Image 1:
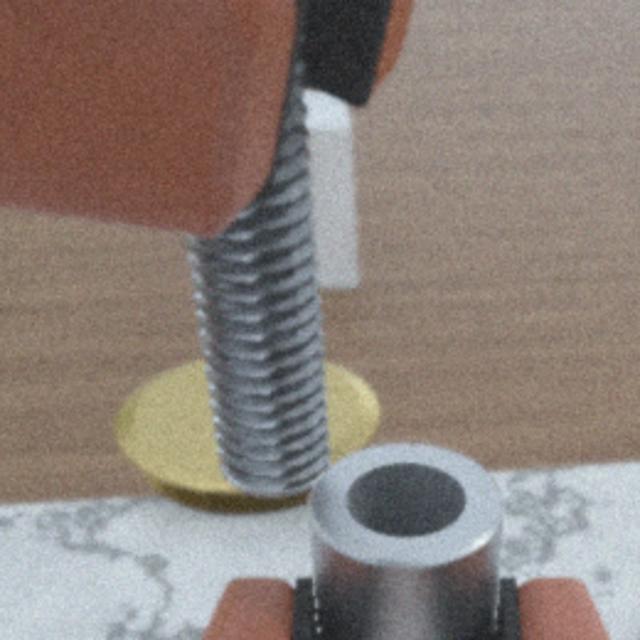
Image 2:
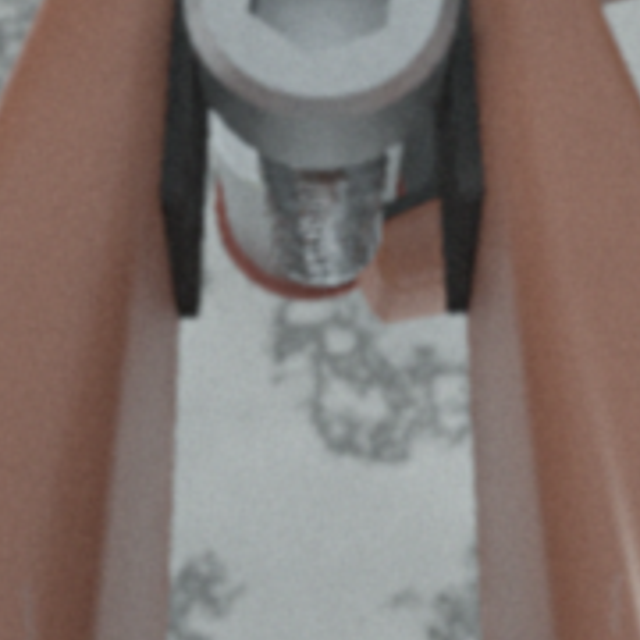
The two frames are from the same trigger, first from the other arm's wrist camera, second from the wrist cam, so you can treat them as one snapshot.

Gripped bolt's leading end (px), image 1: (276, 465)
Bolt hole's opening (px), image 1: (406, 498)
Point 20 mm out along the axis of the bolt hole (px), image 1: (404, 289)
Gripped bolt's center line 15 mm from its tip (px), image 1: (259, 311)
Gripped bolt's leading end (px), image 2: (323, 230)
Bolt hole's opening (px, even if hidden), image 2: (307, 105)
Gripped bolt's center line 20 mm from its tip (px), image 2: (322, 157)
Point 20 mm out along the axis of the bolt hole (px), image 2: (304, 18)
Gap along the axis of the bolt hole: 1.5 mm
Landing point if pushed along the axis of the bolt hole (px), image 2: (323, 235)
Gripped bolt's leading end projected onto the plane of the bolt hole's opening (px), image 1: (277, 479)
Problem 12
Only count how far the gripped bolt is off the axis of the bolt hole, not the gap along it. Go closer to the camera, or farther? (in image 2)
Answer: Farther.
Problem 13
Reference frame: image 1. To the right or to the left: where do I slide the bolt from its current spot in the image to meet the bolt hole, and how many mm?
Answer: To the right, 11.3 mm
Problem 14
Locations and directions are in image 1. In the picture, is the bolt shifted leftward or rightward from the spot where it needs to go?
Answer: It's shifted leftward.
